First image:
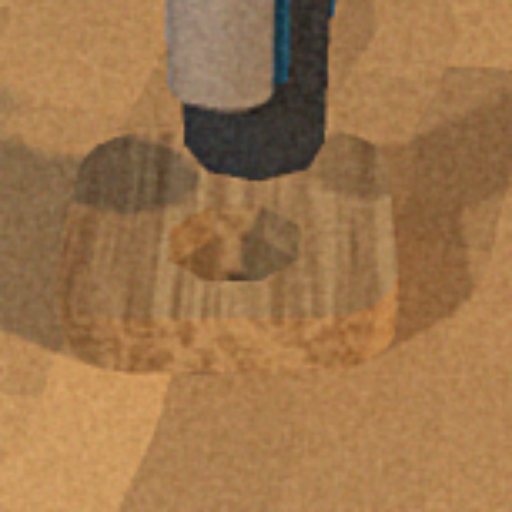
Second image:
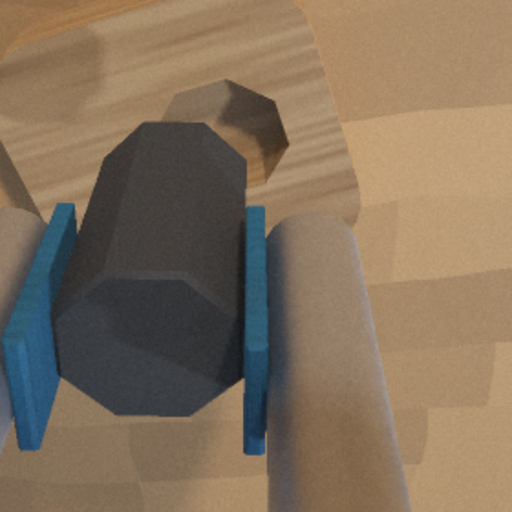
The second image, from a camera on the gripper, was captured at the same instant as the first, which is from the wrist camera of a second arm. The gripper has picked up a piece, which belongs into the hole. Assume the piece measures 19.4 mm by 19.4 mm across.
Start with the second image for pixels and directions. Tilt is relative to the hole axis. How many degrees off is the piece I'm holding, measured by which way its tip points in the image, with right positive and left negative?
2°
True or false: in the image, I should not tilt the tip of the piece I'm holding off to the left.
False
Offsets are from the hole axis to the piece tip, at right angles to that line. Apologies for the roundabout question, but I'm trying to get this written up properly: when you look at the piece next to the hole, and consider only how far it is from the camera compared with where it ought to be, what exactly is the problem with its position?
It's too close to the camera
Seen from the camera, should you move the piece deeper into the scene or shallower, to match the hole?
Deeper
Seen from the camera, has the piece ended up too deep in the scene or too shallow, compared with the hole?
Too shallow
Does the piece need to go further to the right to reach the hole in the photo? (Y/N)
Y
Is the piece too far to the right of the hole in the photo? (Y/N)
N
